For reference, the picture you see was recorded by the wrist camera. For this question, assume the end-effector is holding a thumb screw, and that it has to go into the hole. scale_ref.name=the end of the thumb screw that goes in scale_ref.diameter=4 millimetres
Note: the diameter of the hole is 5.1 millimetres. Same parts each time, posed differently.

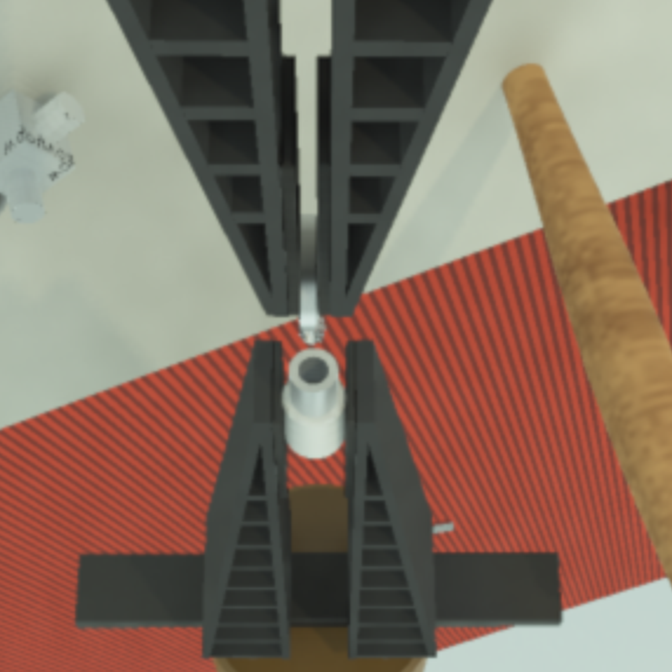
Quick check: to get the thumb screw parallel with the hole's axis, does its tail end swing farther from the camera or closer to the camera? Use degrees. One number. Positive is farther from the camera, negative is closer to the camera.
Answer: 0

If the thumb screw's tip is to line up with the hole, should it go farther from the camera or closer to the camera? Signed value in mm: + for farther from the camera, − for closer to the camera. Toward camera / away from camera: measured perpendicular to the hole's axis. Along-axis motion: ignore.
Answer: -0.4

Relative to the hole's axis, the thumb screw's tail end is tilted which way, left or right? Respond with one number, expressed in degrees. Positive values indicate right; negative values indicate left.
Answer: 0

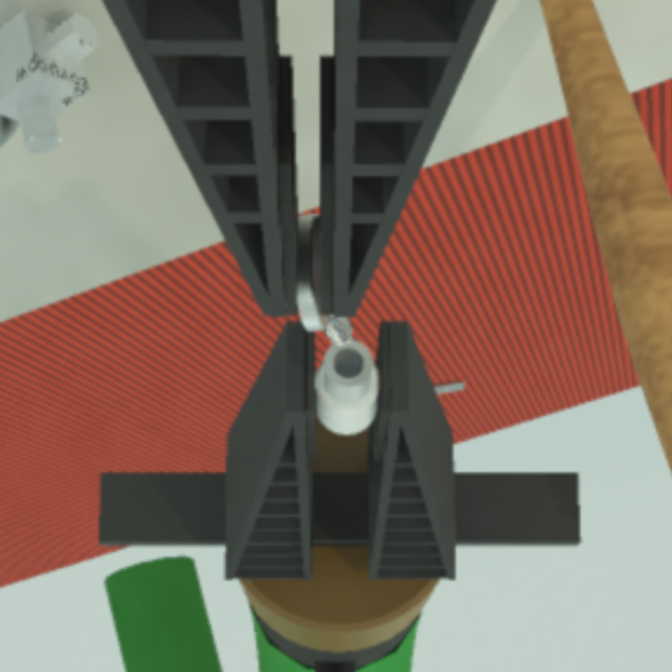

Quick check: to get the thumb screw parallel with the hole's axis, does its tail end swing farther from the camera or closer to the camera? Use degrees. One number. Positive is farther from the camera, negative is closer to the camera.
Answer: -10

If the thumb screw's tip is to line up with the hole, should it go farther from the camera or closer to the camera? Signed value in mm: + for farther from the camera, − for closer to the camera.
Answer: -1.5

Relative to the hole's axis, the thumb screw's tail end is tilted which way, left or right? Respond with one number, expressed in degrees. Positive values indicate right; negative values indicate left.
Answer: -14

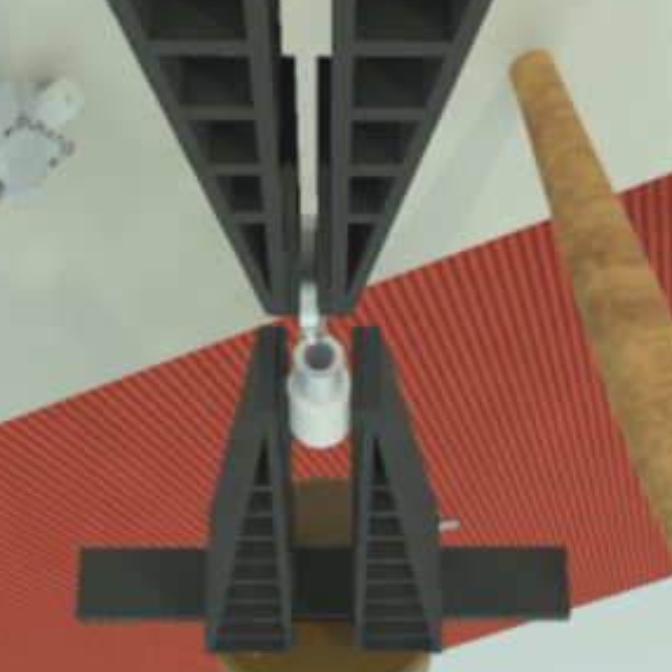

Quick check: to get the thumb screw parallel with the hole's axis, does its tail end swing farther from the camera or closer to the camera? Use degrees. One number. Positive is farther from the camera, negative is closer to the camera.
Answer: 0

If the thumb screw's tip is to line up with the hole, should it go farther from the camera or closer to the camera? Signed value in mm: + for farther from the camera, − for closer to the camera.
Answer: -0.5

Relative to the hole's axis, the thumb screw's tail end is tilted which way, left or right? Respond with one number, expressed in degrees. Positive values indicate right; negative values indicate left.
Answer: 0

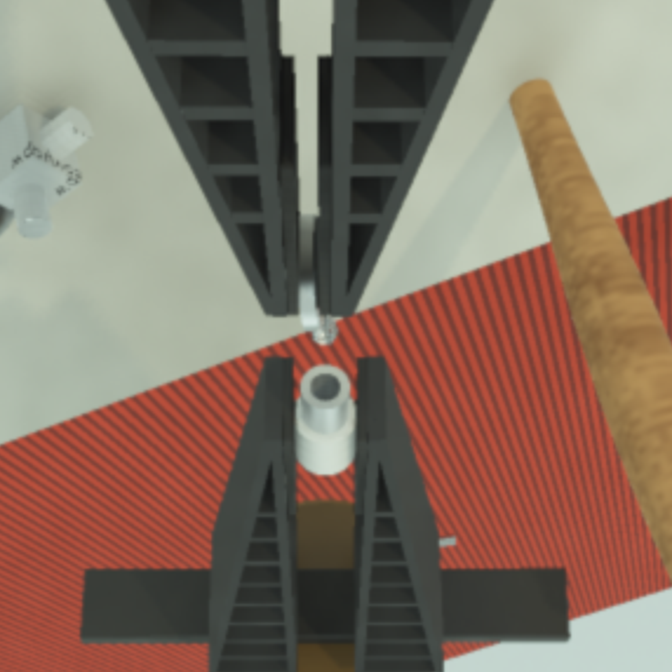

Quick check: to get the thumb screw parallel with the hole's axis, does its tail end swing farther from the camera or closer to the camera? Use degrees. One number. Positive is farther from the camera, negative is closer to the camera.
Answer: 0

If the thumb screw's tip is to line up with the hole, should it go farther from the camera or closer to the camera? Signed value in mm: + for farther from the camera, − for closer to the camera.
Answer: -3.4

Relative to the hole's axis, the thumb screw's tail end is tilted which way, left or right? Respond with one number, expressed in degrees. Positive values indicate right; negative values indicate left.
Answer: -6
